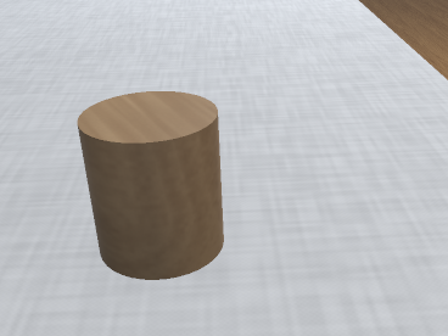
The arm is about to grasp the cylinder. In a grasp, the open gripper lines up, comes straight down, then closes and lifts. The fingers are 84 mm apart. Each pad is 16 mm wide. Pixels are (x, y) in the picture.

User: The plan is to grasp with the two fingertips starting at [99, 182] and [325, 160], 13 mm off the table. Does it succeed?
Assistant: No.
